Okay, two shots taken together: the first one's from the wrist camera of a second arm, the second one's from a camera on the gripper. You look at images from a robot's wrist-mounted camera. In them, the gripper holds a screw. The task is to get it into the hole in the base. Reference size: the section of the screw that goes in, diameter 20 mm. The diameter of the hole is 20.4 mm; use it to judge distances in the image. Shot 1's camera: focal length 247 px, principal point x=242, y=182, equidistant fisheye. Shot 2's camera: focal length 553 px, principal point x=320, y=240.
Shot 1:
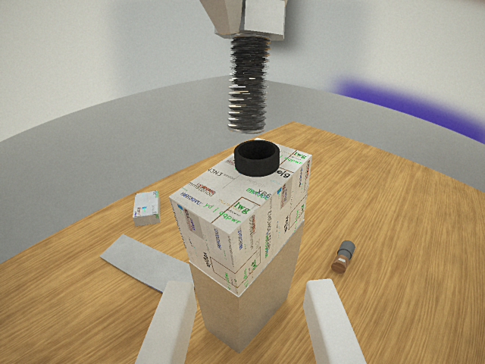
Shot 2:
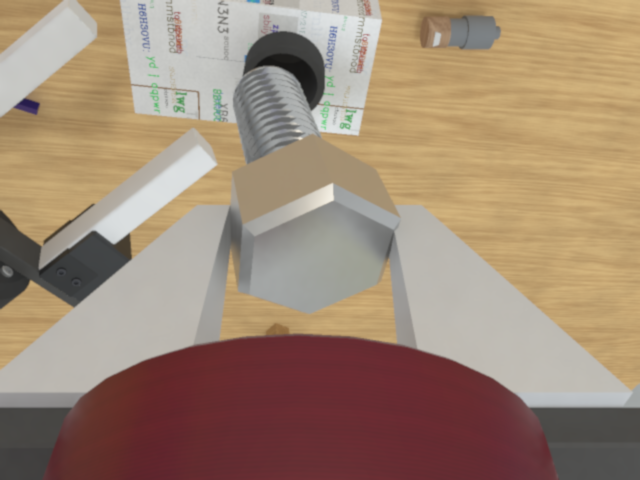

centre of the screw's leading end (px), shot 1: x=246, y=129
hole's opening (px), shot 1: x=256, y=149
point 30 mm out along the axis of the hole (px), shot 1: x=255, y=96
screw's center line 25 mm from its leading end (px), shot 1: x=248, y=80
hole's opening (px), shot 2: x=283, y=85
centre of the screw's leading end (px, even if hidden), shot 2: x=266, y=97
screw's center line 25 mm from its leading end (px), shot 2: x=283, y=147
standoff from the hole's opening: 13 mm
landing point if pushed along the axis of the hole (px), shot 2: x=269, y=74
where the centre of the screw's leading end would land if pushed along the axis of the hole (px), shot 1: x=247, y=151
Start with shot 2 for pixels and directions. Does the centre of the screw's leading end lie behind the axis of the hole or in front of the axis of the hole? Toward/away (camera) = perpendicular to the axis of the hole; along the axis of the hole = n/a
in front
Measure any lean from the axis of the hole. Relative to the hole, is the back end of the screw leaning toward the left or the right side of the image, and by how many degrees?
Toward the right side, 12.5 degrees
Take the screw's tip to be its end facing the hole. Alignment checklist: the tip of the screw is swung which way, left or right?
left
